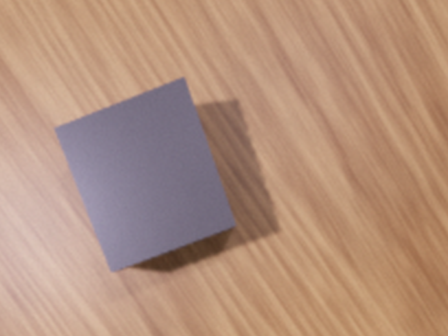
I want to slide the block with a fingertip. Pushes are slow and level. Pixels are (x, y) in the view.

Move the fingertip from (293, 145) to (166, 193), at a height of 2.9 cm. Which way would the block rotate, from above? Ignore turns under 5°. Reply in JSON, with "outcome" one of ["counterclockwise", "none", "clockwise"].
{"outcome": "clockwise"}
